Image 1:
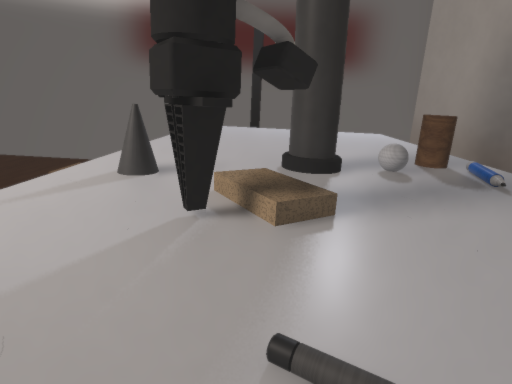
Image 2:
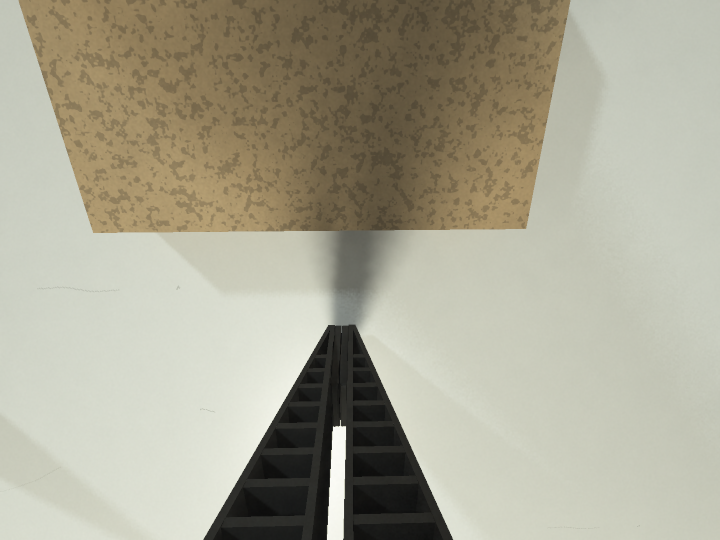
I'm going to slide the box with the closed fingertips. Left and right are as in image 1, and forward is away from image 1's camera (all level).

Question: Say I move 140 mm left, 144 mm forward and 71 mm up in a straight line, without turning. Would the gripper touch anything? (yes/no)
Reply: no
